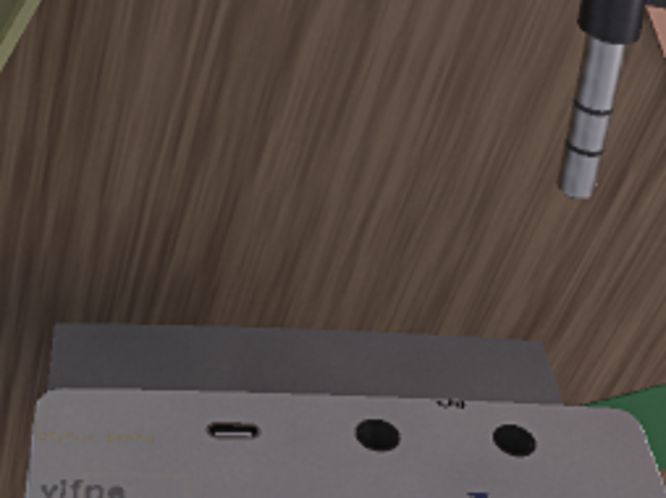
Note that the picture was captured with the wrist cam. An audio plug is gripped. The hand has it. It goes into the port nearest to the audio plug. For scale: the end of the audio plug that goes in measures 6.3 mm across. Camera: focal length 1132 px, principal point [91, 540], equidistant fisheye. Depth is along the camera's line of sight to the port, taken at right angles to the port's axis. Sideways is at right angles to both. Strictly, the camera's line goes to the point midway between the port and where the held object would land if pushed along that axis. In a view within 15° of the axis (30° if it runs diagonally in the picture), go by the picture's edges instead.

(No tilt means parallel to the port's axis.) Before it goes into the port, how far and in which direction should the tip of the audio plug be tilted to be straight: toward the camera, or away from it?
4.4° toward the camera
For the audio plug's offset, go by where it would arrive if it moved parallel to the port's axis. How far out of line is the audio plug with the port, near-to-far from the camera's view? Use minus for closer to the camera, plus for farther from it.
+2 mm
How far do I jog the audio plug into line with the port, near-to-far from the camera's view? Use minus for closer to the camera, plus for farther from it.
-2 mm
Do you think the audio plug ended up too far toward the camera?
No
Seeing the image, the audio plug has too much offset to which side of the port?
The left
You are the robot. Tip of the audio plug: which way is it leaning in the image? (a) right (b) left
a
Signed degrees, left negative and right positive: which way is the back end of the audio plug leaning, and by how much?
-2.2°
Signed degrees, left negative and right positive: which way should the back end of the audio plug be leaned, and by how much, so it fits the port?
+2.2°
